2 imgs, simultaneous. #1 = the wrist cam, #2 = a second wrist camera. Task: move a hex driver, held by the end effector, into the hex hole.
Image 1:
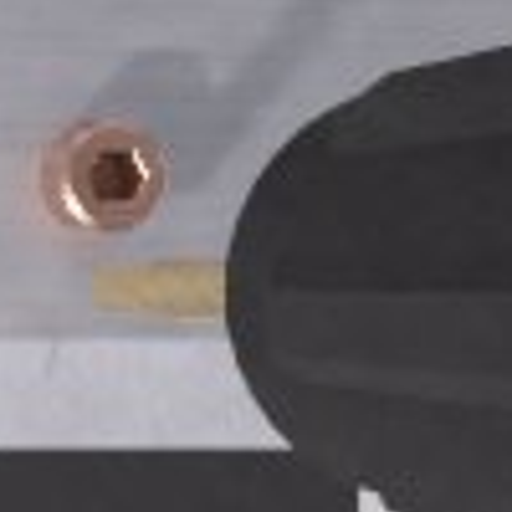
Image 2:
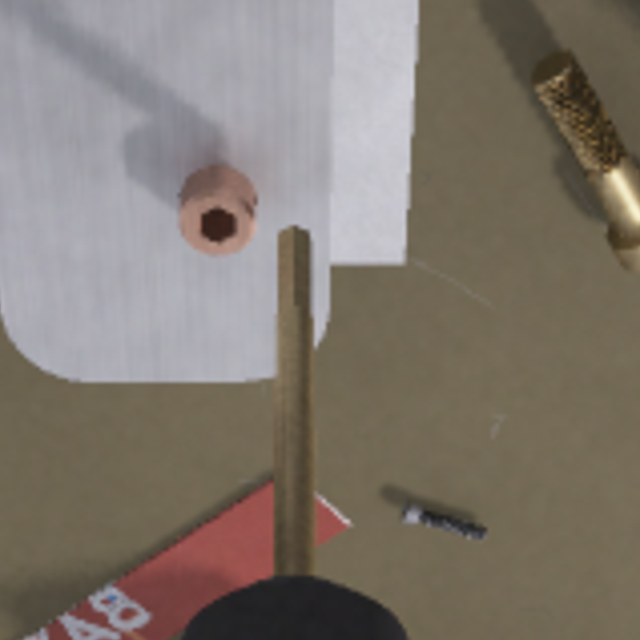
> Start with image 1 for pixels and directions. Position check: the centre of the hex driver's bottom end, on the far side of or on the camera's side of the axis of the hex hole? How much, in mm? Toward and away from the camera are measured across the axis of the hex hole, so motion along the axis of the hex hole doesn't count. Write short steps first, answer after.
Image 1: tip at (114, 288), hex hole at (117, 176)
Image 2: tip at (294, 238), hex hole at (217, 225)
Let g be the gap along the axis, d the offset away from image 1's camera, and s the offset downward in image 1
s ≈ 6.5 mm
In image 1 it looks -0.5 mm out along the axis: 0.37 g + 0.93 d - 0.06 s = -0.5
In image 2 it looks 0.8 mm out along the axis: 0.56 g - 0.82 d - 0.06 s = 0.8
Solving: g = 1.2 mm, d = -0.6 mm
Answer: Camera's side, 0.6 mm

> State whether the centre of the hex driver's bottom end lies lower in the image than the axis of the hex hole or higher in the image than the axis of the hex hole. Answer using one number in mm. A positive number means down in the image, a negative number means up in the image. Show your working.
Tip at (114, 288), hex hole at (117, 176)
Gap along the axis ≈ 1.2 mm
Pushed straight in, it lands at (107, 287)
Its miss has a component of 110.7 px down in the image
Scale that way ≈ 17.04 px/mm
Offset = 110.7 / 17.04 = 6.5 mm
Answer: 6.5

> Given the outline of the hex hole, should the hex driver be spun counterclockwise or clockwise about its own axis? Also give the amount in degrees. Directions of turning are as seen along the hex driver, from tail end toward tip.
0°

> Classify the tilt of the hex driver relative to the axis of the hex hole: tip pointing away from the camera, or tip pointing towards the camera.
Away
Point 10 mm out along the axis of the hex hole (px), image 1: (186, 171)
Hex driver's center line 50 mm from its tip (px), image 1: (496, 292)
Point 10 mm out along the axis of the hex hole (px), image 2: (216, 298)
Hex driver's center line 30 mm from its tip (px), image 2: (294, 504)
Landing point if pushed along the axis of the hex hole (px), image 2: (294, 229)

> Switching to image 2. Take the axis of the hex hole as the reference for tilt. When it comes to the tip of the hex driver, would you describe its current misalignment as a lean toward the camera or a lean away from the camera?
Toward

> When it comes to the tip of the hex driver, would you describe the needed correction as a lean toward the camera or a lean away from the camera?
Away
